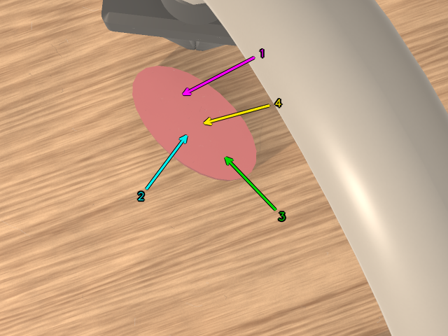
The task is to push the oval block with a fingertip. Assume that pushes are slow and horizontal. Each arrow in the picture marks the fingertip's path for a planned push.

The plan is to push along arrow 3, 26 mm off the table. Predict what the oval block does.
It slides along with almost no turn.
